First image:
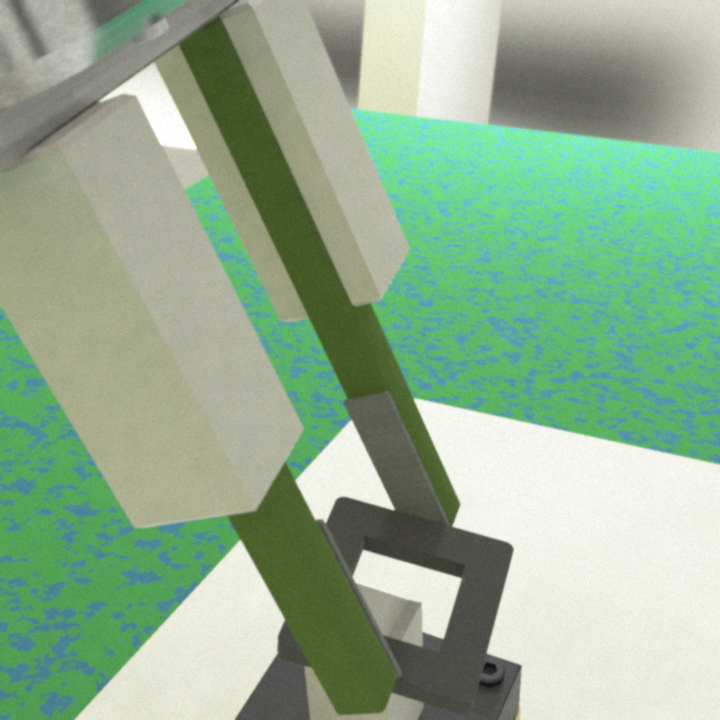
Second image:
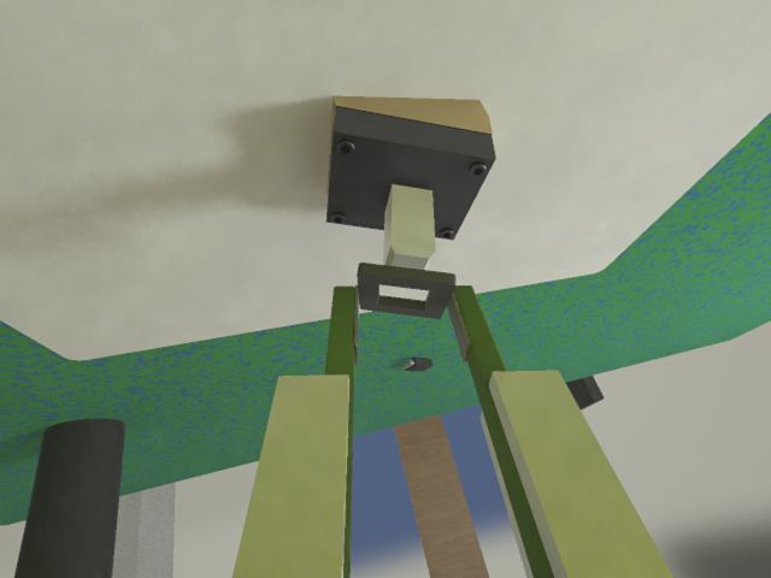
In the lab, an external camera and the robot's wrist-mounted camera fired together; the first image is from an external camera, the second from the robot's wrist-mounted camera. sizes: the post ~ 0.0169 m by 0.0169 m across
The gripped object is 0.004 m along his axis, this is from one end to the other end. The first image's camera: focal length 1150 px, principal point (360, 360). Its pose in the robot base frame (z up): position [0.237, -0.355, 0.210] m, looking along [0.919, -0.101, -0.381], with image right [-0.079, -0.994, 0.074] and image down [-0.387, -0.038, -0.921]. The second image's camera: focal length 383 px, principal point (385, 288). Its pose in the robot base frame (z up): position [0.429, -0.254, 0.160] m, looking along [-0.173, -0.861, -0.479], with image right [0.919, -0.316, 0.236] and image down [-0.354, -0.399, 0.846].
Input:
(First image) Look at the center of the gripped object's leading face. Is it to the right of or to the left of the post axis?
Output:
Right
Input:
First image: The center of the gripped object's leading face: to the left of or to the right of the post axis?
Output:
Right
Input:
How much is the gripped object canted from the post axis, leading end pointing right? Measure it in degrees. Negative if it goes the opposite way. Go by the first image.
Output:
-6
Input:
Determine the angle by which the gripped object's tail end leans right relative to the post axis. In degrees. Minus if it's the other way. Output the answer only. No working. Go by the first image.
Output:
6
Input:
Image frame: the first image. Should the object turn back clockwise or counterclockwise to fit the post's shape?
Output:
clockwise
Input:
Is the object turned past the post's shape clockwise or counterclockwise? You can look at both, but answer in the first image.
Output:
counterclockwise
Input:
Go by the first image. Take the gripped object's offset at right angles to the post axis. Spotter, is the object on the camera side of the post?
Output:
Yes
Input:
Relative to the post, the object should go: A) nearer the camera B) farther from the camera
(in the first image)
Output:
B
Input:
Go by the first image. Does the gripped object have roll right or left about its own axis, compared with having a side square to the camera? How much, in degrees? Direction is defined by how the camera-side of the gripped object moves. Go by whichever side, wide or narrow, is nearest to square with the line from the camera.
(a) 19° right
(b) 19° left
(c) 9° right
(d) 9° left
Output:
d
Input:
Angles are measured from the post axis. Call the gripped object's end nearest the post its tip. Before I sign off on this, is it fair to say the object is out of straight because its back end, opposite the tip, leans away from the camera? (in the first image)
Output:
No
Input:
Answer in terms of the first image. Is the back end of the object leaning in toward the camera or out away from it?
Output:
toward
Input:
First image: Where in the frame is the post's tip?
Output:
(362, 613)
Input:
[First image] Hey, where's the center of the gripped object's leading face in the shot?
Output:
(398, 605)
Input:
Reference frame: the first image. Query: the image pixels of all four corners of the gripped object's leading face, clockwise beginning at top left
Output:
(336, 508), (512, 558), (469, 718), (274, 657)
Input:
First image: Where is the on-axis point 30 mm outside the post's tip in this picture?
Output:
(355, 494)
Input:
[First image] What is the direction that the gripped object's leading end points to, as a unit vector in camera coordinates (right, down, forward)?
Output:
[-0.06, 0.72, 0.69]
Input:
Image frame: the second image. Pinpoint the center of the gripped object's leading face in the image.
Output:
(404, 288)
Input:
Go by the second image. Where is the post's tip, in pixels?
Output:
(408, 266)
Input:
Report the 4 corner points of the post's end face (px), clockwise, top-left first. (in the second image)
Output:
(395, 253), (429, 258), (420, 277), (388, 273)
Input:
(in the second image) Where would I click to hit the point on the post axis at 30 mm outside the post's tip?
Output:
(408, 337)
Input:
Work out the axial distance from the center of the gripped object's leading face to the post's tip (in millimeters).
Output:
5.4 mm
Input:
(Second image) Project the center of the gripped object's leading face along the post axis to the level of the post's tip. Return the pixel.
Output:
(404, 276)
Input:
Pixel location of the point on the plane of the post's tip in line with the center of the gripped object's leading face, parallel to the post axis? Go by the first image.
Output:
(399, 625)
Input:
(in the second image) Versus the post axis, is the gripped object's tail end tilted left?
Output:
Yes
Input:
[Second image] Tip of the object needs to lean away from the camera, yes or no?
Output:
Yes
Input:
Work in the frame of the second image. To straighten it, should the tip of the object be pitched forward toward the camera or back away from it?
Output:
The tip should be pitched back away from the camera.
